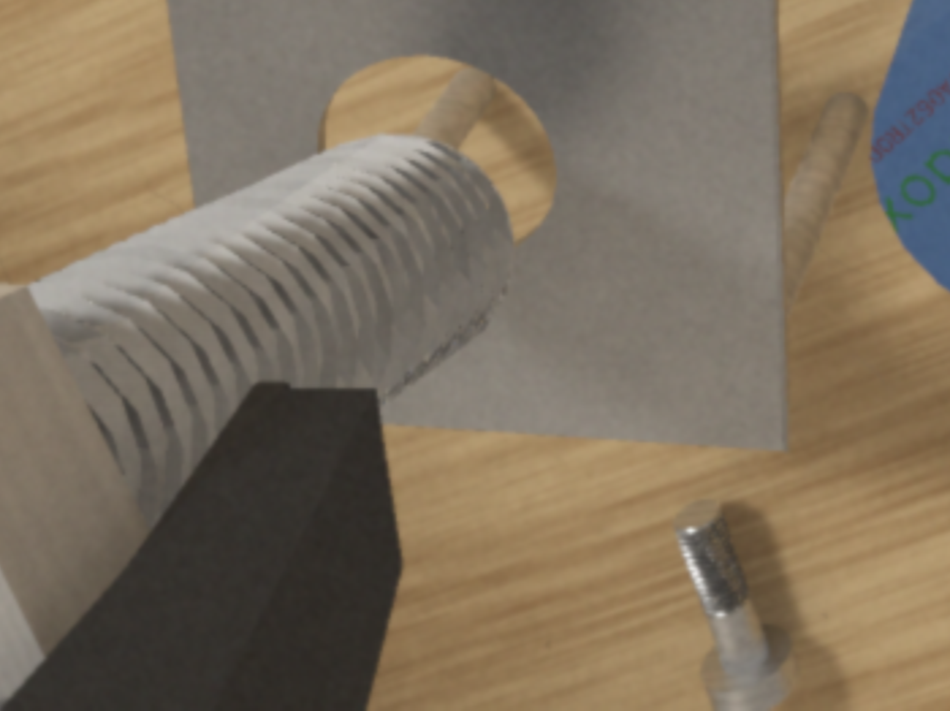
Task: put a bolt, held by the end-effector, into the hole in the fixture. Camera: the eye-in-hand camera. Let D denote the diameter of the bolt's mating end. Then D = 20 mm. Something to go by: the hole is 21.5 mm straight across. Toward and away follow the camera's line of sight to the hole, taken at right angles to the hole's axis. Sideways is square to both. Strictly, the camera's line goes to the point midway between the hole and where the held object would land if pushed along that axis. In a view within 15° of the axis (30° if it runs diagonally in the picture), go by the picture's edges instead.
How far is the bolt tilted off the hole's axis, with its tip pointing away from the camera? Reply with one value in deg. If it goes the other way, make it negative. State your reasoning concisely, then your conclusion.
Tip at (402, 246)
50 mm back along its center line: (97, 422)
If it were straight, that would be at (107, 679)
The difference has a component of 179.2 px closer to the camera
At about 12.02 px/mm, that's 179.2 / 12.02 = 14.9 mm
Its rear end leans asin(14.9 / 50) = 17° that way, so its tip points farther from the camera
Answer: 17
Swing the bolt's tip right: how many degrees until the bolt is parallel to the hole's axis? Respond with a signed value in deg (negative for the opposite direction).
-11
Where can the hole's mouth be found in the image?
(436, 161)
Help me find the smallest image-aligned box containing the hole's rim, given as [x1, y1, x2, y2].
[317, 56, 555, 263]
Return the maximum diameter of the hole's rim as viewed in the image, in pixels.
246 px
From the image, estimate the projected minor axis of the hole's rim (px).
199 px
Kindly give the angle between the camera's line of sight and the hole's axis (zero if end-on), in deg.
38°
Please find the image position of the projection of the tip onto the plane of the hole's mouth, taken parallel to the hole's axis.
(459, 162)
